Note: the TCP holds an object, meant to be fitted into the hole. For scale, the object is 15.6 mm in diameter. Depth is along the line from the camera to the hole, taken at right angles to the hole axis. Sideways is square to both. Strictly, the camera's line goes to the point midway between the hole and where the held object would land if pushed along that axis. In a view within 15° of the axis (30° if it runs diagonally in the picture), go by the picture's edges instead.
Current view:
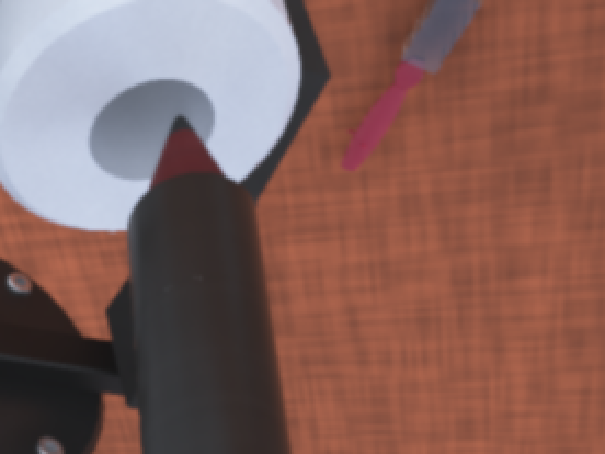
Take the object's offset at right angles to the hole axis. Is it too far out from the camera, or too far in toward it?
Too far in toward the camera, 2 mm.

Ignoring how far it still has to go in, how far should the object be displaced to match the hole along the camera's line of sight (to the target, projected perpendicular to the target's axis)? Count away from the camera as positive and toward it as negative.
+2 mm

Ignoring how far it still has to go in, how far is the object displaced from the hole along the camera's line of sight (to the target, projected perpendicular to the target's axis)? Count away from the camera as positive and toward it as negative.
-2 mm

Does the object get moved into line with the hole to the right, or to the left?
left

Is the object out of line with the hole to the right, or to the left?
right

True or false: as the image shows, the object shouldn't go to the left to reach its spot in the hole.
False

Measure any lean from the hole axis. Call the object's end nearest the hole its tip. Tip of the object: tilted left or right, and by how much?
Right by 4.9°

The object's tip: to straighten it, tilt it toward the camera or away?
Toward, by 7.9°.

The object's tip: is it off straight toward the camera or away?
Away, by 7.9°.
